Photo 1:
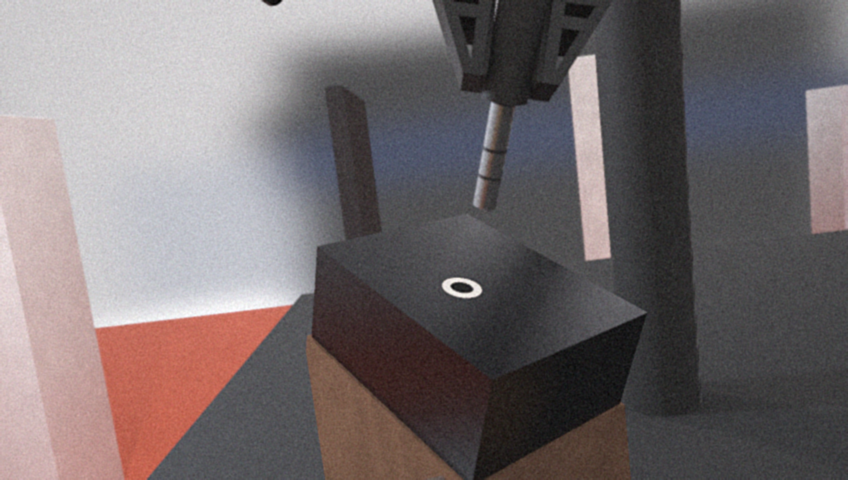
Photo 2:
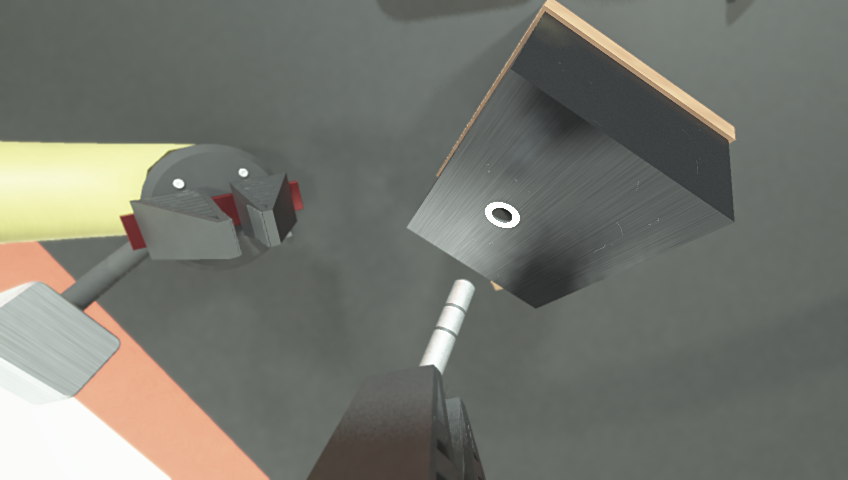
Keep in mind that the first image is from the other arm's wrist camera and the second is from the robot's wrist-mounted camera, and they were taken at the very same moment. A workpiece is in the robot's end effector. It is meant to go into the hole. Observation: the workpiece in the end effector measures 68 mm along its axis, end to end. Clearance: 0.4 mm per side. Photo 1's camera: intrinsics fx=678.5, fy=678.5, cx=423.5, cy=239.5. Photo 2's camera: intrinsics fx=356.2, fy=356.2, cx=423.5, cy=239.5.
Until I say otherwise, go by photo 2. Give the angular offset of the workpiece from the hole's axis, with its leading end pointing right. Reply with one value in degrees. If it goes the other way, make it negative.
-2

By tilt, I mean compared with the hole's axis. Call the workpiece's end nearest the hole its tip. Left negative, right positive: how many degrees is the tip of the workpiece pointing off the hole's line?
-2°

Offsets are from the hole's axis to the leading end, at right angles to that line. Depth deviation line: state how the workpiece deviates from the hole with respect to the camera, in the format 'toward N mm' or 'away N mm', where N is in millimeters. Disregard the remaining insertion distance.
away 3.8 mm

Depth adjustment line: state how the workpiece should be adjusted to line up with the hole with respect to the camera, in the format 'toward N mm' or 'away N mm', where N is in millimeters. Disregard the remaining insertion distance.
toward 3.8 mm

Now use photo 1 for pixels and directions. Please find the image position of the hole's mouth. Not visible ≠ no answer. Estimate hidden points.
(461, 287)

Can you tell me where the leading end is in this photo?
(484, 208)

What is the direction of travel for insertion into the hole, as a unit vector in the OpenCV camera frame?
[-0.12, 0.90, 0.42]

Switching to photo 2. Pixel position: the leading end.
(465, 283)

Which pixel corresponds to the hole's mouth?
(502, 215)

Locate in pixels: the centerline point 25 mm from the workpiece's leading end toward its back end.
(434, 361)

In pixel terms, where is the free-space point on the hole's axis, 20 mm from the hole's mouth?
(482, 261)

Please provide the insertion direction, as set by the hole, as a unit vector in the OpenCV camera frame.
[0.42, -0.73, 0.54]

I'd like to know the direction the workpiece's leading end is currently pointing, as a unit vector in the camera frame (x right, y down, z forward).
[0.39, -0.74, 0.54]

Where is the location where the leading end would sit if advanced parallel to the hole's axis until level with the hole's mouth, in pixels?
(493, 219)

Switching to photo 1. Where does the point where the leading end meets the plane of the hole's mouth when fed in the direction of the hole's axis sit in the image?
(469, 294)

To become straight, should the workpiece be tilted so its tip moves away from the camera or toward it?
It should be tilted so its tip moves away from the camera.

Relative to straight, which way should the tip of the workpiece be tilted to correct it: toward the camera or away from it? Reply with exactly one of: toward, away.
away
